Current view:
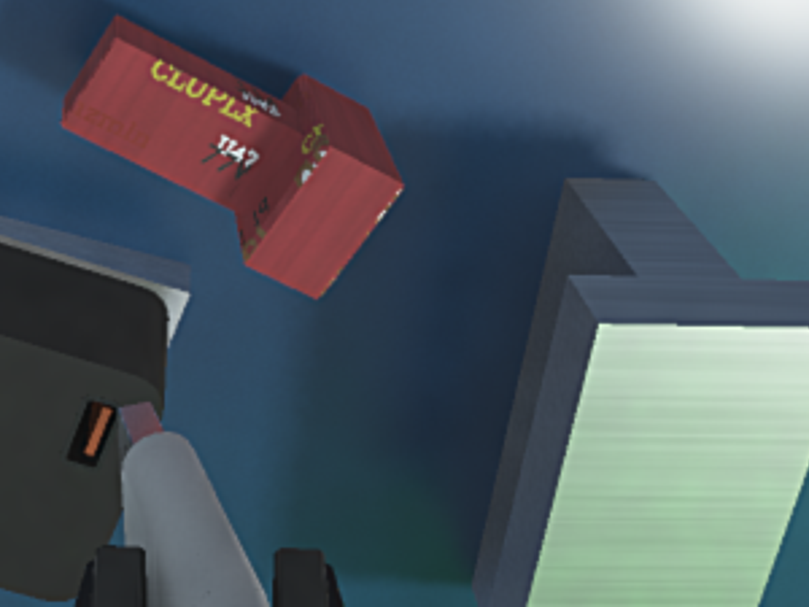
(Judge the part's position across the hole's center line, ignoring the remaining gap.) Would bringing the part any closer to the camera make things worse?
Yes
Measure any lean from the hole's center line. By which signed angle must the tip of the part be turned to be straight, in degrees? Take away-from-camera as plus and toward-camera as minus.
-14°
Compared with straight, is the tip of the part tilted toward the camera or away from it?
The tip is tilted 14° away from the camera.
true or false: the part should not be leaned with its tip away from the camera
true
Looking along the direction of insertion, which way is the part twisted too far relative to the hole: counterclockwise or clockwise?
counterclockwise
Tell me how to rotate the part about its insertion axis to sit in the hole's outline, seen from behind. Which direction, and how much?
Clockwise, 20 degrees
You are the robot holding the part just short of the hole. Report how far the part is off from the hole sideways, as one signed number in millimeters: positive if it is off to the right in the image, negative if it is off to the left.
+6 mm
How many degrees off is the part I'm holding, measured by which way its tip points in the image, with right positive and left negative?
-16°
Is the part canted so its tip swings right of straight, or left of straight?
Left
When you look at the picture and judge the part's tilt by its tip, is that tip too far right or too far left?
The tip is too far left.
